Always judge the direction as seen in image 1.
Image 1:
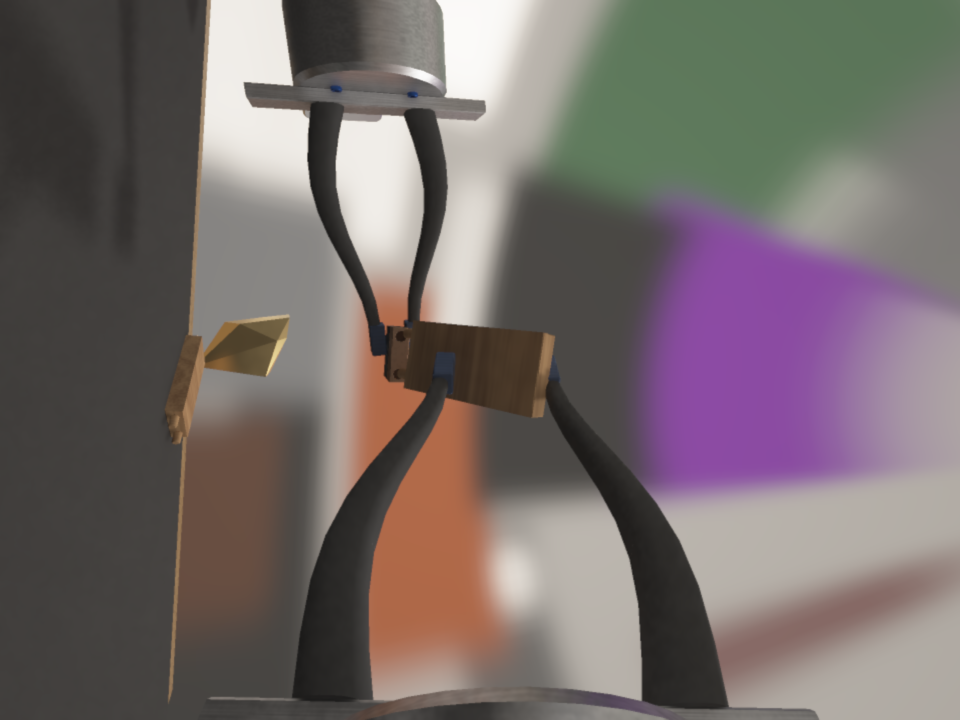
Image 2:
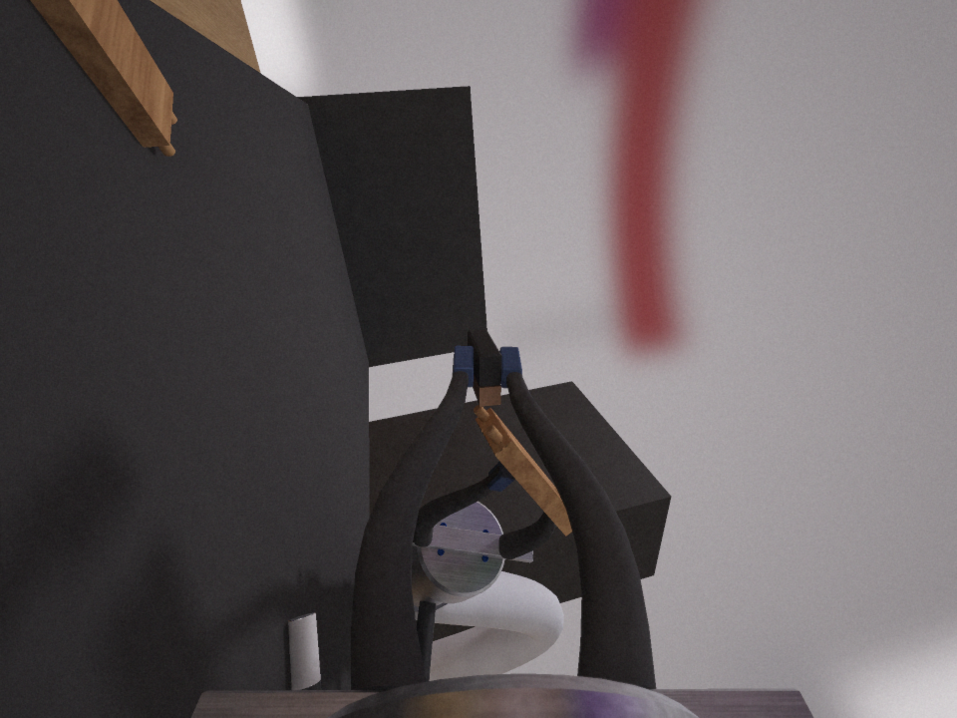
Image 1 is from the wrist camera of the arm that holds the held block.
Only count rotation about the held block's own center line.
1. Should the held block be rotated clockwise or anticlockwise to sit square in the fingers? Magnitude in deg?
Anticlockwise, 12°

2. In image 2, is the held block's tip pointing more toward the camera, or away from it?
Toward
